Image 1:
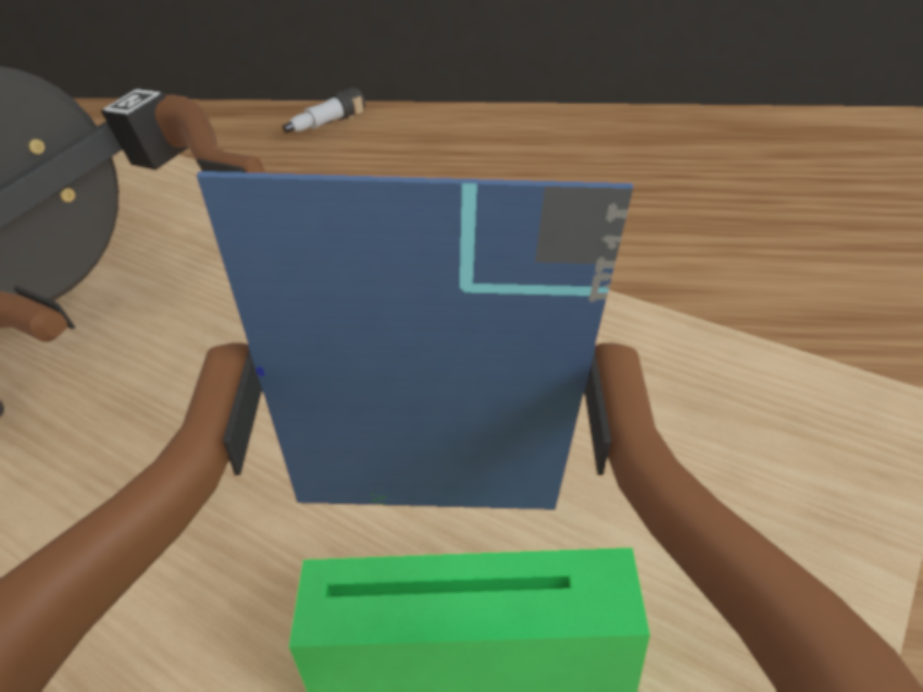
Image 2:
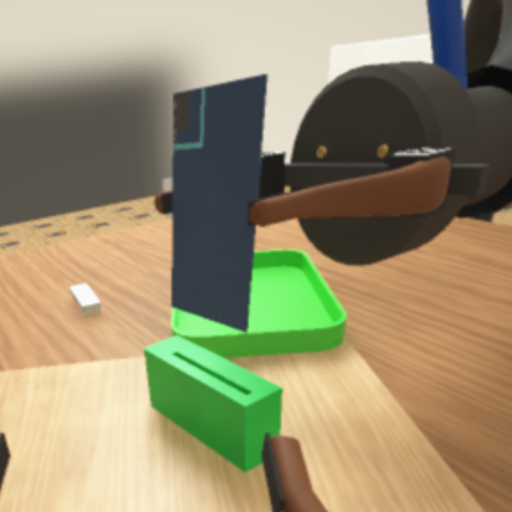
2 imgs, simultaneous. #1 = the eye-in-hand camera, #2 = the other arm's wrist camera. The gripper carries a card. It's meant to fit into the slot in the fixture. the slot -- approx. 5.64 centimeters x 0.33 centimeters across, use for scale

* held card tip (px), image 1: (426, 505)
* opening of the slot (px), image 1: (447, 585)
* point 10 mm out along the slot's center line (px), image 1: (444, 561)
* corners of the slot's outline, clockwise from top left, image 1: (326, 583), (568, 574), (570, 587), (325, 596)
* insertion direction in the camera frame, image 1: [0.05, 0.74, 0.67]
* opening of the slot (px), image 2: (208, 371)
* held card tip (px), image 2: (206, 319)
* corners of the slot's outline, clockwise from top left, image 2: (171, 353), (176, 351), (252, 392), (246, 394)
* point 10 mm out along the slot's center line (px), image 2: (207, 352)
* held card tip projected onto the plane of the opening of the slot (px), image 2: (208, 374)
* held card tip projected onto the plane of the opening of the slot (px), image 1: (436, 577)

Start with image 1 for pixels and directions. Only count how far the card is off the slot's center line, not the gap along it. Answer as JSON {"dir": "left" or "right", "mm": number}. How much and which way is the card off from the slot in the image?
{"dir": "left", "mm": 2.3}

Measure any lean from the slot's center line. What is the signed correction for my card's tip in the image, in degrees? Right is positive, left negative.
3°

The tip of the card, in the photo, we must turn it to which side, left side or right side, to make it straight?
right

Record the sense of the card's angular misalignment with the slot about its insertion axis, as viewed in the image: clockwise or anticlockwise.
clockwise

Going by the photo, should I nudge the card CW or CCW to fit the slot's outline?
Nudge it 2° CCW.

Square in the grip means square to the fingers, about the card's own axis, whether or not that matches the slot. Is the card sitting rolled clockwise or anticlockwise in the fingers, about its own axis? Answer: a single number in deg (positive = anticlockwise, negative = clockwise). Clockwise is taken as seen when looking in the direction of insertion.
-1

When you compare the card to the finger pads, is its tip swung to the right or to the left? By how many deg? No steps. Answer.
1° left

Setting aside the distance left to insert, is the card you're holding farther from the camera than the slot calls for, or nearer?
Farther

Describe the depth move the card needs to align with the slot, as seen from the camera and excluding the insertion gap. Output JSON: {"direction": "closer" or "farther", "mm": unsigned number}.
{"direction": "closer", "mm": 2.4}

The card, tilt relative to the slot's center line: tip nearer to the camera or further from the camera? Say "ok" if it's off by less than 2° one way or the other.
further

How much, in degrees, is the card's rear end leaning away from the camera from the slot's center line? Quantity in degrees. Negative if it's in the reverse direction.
-10

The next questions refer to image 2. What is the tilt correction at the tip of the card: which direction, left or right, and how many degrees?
Right, 5°

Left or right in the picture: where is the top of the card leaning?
Right

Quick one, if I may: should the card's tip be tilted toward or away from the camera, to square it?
Away

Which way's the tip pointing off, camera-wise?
Toward the camera.
